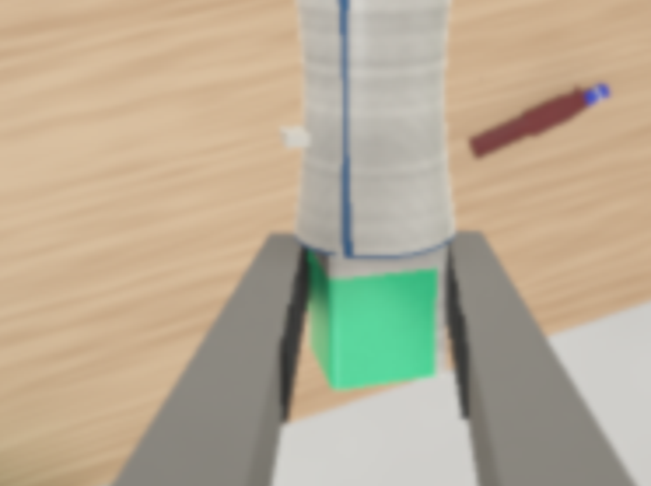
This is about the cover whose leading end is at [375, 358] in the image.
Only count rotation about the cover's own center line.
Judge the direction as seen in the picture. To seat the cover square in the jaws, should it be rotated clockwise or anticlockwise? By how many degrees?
clockwise, 15 degrees
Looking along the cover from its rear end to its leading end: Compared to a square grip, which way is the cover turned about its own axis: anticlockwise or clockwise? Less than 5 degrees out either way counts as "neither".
anticlockwise
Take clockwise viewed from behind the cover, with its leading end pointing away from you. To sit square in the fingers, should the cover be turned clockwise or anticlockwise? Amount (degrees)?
clockwise, 15 degrees
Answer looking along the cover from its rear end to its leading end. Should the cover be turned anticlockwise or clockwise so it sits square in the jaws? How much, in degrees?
clockwise, 15 degrees
